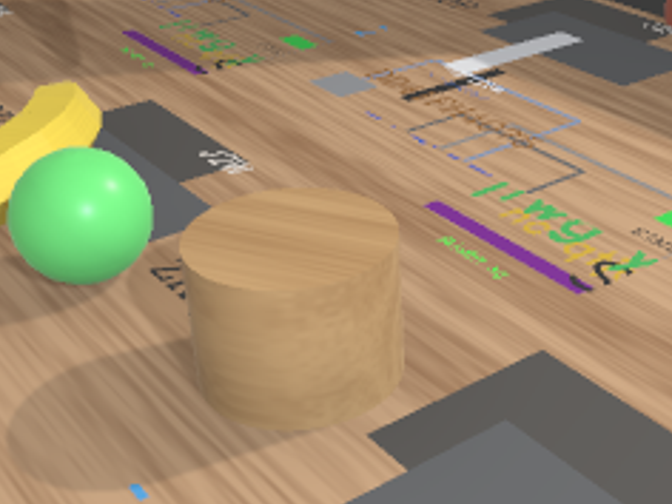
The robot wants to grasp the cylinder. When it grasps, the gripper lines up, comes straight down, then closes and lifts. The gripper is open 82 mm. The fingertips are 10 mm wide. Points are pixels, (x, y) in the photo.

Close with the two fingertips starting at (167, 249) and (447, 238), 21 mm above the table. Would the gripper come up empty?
Yes.
